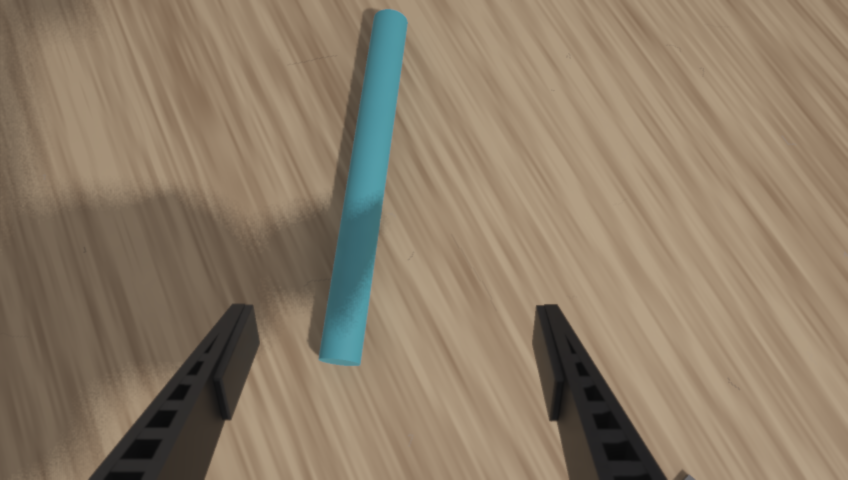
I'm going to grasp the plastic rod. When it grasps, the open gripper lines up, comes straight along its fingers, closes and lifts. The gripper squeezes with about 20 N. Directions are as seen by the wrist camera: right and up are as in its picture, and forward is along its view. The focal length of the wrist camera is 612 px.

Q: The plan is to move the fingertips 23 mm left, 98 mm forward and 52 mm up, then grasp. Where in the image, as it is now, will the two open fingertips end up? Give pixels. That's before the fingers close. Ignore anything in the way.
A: [266, 176] and [443, 176]

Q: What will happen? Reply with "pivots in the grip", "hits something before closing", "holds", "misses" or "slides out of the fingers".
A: misses

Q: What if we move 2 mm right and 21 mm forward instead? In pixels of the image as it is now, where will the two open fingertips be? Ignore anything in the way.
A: [280, 314] and [526, 314]

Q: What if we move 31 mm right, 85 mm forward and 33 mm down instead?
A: [384, 373] and [570, 374]
